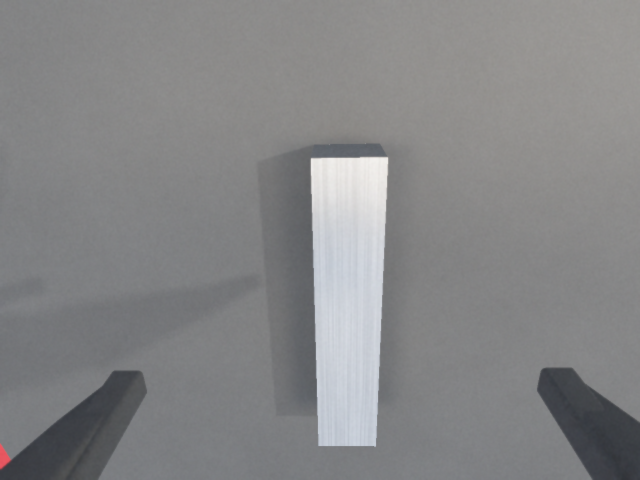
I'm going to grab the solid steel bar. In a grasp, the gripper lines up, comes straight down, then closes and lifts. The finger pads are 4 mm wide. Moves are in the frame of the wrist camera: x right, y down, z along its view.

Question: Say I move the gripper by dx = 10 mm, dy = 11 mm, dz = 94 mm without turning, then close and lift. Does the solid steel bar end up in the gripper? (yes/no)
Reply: yes
